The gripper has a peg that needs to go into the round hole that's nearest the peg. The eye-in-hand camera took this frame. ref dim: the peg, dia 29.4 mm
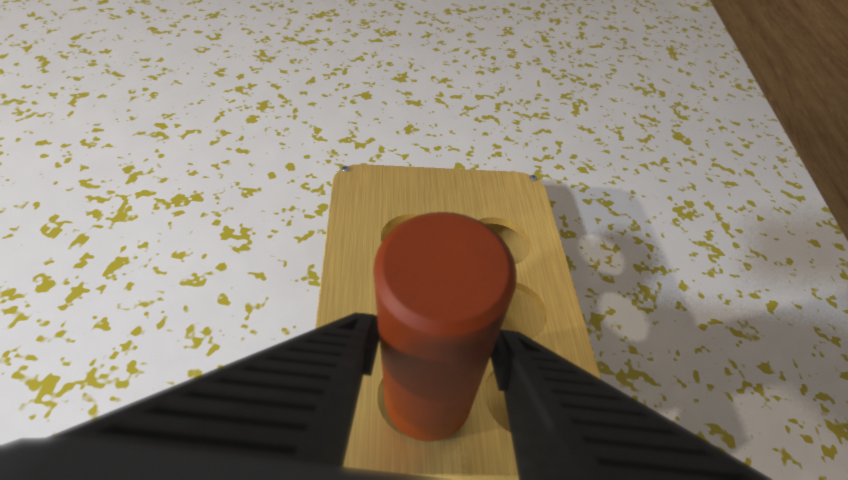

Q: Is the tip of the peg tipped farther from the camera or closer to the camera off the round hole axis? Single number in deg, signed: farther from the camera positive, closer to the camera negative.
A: 9

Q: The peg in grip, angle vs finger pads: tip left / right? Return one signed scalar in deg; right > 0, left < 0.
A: 3

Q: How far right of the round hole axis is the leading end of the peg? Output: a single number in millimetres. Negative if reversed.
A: 3

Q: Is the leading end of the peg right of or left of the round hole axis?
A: right

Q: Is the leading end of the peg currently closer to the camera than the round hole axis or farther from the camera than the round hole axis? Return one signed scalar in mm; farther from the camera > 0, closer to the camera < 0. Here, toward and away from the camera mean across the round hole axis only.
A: -1

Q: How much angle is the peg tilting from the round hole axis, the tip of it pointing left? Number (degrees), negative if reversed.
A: -2

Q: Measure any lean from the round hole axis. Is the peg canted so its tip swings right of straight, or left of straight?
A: Right
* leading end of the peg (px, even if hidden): (428,397)
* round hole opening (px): (420,396)
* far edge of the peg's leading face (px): (435,362)
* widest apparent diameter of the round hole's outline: 86 px
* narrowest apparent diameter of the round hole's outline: 80 px
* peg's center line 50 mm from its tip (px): (436,338)
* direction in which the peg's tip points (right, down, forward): [-0.03, 0.56, 0.83]
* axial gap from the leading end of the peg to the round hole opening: 2 mm
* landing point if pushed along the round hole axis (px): (427,400)
